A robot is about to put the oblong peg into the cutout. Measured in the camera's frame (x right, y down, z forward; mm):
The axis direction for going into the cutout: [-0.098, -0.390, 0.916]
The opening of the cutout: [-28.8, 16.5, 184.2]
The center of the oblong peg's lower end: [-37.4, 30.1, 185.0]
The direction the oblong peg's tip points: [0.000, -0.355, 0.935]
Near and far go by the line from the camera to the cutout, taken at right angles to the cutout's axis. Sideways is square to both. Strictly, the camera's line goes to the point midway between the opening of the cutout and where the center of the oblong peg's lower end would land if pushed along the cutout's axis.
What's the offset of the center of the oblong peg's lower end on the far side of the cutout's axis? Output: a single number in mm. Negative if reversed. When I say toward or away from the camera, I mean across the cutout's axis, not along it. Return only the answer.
14.2
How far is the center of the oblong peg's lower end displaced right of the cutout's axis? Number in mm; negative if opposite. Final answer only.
-6.6
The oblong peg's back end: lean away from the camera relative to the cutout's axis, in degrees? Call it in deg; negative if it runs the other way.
-1.2
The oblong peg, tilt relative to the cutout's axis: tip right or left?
right
